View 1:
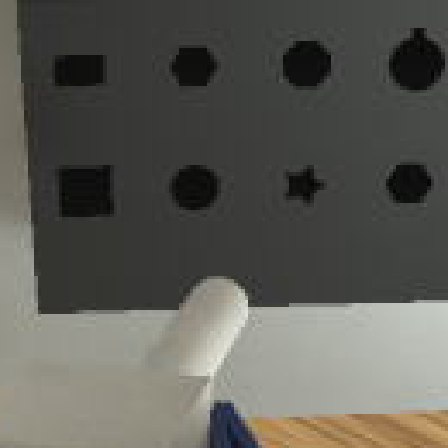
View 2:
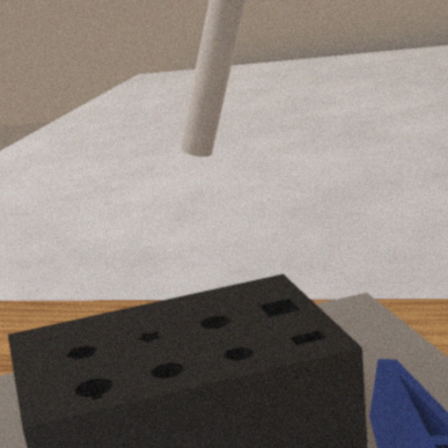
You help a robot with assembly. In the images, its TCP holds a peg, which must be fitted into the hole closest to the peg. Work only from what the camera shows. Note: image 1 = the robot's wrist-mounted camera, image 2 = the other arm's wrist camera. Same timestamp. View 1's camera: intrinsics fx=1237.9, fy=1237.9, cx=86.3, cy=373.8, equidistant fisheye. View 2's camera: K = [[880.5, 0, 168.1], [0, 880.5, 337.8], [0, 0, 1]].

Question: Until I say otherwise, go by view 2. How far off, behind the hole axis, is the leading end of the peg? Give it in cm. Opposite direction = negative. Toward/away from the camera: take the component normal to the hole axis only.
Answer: -0.4
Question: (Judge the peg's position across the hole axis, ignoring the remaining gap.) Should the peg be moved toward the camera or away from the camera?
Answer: away from the camera
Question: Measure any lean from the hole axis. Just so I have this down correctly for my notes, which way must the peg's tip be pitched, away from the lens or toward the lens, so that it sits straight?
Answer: Toward
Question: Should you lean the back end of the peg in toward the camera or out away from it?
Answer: away
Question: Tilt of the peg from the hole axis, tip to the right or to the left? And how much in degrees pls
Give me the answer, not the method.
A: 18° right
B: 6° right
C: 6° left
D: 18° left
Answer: D
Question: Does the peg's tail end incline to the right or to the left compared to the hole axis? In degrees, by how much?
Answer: Right, 18°
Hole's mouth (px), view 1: (195, 188)
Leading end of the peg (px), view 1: (219, 306)
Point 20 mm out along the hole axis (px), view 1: (202, 230)
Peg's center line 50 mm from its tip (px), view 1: (134, 430)
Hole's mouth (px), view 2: (215, 322)
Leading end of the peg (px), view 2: (196, 150)
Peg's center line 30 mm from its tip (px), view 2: (218, 45)
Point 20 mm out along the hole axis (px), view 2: (207, 263)
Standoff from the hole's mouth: 5.6 cm
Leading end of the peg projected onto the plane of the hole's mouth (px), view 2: (218, 326)
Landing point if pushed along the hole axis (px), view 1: (194, 169)
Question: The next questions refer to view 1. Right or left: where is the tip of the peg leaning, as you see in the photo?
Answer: right
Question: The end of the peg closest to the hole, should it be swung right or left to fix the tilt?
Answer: It should be swung left.
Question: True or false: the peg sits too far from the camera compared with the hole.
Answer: False
